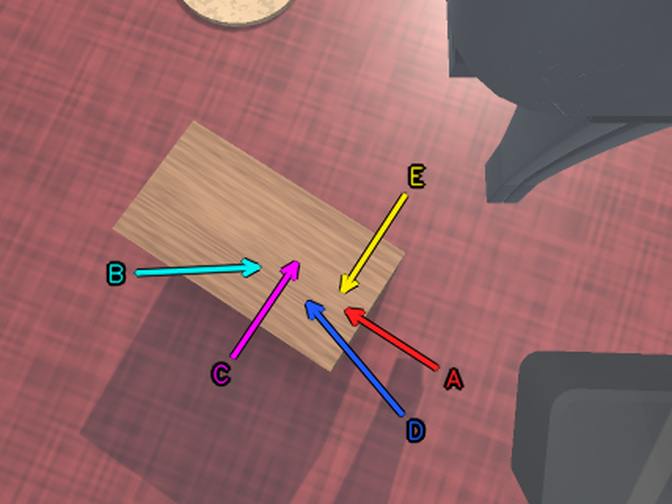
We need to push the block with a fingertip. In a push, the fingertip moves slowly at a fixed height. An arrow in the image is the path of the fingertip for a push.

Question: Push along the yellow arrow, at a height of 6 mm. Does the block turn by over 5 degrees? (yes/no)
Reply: yes
